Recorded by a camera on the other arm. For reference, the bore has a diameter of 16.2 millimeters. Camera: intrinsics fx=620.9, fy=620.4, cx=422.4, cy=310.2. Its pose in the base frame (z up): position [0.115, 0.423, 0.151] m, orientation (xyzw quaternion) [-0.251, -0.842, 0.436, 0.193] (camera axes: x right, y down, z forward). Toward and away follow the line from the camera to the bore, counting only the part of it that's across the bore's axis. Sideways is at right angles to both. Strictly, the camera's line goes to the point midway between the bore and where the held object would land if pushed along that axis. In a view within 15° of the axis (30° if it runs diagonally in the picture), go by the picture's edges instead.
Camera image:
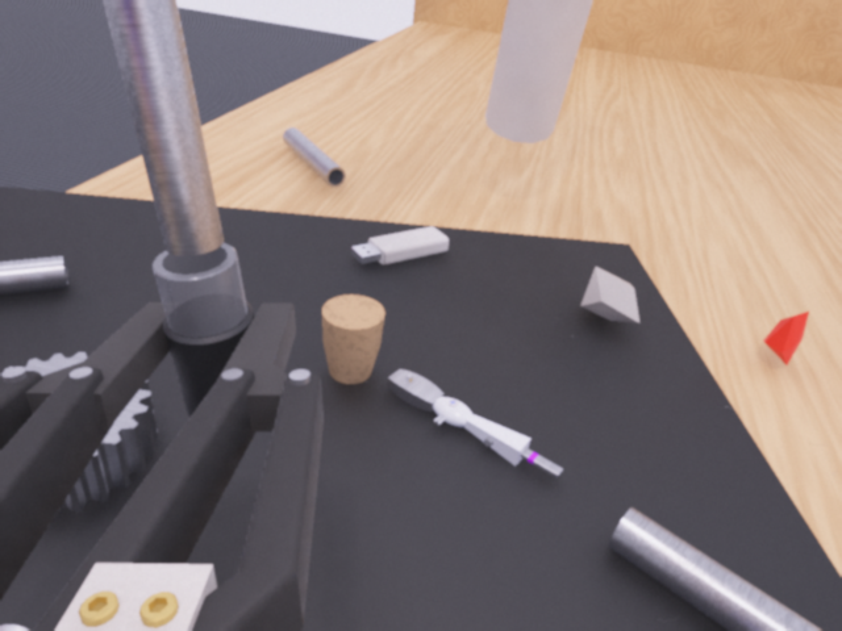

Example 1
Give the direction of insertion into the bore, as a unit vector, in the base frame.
[-0.09, 0.05, -0.99]

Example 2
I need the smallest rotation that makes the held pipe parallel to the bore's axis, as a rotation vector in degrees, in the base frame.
[-3, 1, 0]

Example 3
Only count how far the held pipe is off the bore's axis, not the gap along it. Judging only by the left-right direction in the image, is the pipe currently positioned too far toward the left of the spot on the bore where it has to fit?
No

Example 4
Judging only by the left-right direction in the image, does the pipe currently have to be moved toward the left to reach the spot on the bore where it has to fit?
Yes

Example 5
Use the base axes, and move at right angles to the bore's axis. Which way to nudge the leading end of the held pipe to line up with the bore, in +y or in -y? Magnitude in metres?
0.0014 m +y

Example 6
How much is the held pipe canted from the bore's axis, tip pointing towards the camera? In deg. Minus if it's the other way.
3.4

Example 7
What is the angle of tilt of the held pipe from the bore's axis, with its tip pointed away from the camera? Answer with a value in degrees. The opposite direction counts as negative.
-3.4

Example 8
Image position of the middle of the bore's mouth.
x=195, y=258

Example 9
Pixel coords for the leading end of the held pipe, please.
x=194, y=243

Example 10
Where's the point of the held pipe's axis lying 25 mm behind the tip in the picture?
x=173, y=147

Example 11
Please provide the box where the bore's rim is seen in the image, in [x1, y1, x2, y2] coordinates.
[162, 243, 227, 274]

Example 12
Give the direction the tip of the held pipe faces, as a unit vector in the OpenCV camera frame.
[0.02, 0.86, 0.51]

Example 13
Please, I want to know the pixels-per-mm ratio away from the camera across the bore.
1.8

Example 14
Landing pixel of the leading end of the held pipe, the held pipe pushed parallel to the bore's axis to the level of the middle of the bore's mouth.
x=197, y=255
